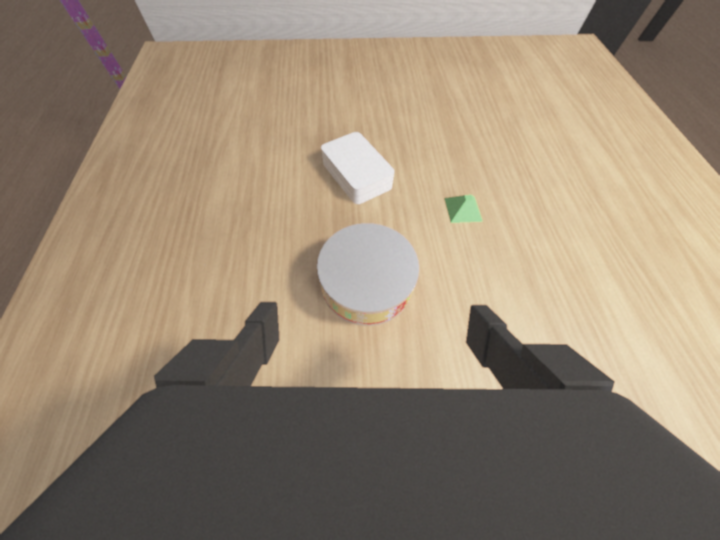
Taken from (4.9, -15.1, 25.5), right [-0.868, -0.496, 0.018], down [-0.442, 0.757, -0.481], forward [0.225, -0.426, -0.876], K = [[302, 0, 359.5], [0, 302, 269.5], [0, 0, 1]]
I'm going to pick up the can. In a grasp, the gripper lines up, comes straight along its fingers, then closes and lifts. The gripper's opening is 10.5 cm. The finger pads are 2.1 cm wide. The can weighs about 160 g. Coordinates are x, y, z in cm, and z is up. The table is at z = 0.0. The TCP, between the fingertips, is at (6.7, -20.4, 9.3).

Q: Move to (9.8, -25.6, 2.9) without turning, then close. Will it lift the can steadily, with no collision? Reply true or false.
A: true
